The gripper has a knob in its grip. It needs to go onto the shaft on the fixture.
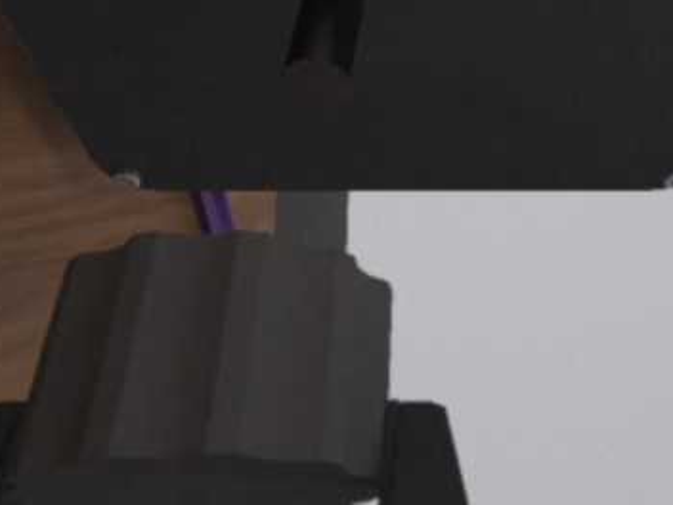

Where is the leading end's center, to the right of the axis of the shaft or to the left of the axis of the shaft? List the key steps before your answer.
Leading end at (233, 297), shaft at (315, 82)
Gap along the axis ≈ 31.5 mm
Pushed straight on, it lands at (291, 68)
Its miss has a component of 26.9 px to the left
Scale that way ≈ 7.96 px/mm
Offset = 26.9 / 7.96 = 3.4 mm
Answer: left
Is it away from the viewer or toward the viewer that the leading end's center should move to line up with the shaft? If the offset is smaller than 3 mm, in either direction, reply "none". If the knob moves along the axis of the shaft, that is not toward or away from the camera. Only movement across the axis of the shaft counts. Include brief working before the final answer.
Leading end at (233, 297), shaft at (315, 82)
Gap along the axis ≈ 31.5 mm
Pushed straight on, it lands at (291, 68)
Its miss has a component of 8.2 px toward the viewer
Scale that way ≈ 5.11 px/mm
Offset = 8.2 / 5.11 = 1.6 mm
Answer: none
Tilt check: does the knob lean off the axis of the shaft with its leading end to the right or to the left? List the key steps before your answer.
Leading end at (233, 297)
10 mm back along its center line: (217, 402)
If it were straight, that would be at (208, 398)
The difference has a component of 9.9 px to the right
At about 11.17 px/mm, that's 9.9 / 11.17 = 0.9 mm
Its tail end leans asin(0.9 / 10) = 5° that way, so its leading end points to the left
Answer: left
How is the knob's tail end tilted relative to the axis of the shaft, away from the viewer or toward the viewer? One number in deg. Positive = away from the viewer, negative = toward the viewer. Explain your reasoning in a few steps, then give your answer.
Leading end at (233, 297)
10 mm back along its center line: (217, 402)
If it were straight, that would be at (208, 398)
The difference has a component of 4.0 px away from the viewer
At about 4.12 px/mm, that's 4.0 / 4.12 = 1.0 mm
Its tail end leans asin(1.0 / 10) = 6° that way, so its leading end points toward the viewer
Answer: 6
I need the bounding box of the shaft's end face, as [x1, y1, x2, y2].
[281, 59, 349, 103]
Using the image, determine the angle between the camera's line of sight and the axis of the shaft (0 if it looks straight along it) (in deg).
49 deg
